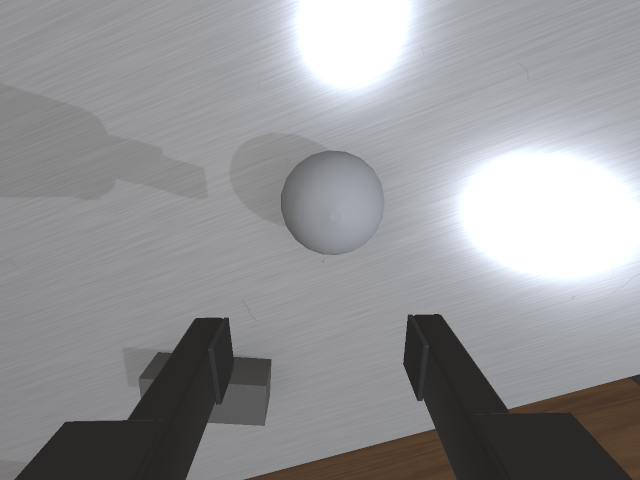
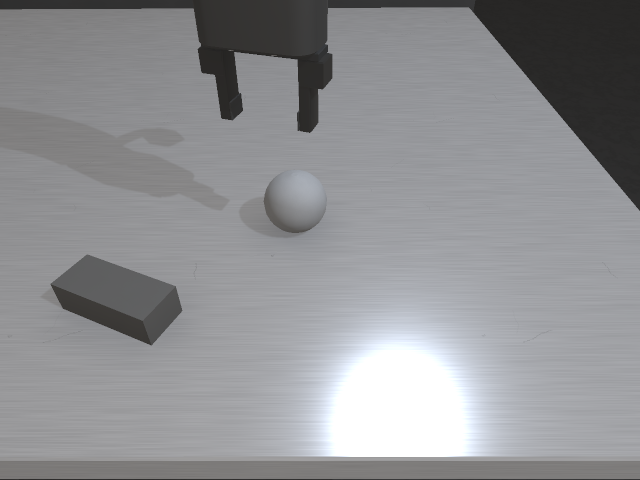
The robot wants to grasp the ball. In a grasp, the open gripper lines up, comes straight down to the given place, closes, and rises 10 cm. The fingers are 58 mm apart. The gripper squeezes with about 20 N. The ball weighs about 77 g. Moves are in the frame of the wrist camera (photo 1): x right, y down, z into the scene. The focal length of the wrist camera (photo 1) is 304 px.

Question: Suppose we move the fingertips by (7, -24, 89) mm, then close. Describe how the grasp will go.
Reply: It slips out as the fingers close.

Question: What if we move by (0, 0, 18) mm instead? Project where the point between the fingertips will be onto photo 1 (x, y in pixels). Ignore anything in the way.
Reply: (318, 325)

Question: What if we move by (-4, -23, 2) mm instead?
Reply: (305, 271)
